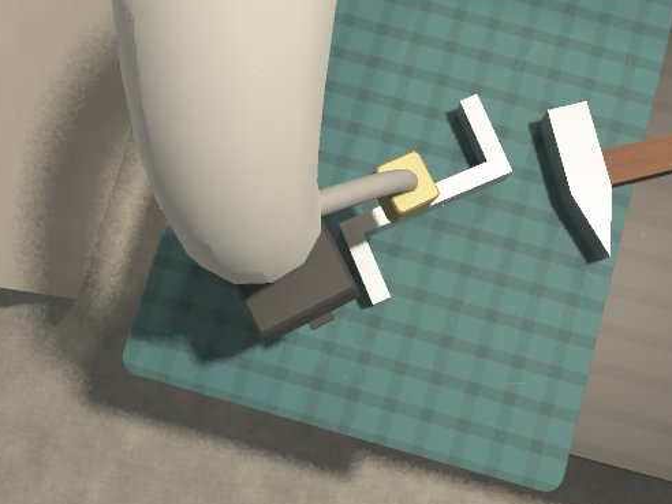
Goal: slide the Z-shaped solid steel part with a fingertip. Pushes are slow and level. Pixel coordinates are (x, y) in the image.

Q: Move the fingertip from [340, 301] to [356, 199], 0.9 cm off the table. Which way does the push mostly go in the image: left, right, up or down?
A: up

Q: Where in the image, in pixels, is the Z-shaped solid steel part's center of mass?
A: [424, 200]

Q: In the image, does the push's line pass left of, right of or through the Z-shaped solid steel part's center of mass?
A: Left of it

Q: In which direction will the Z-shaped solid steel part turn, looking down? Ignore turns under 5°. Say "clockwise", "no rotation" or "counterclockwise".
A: clockwise
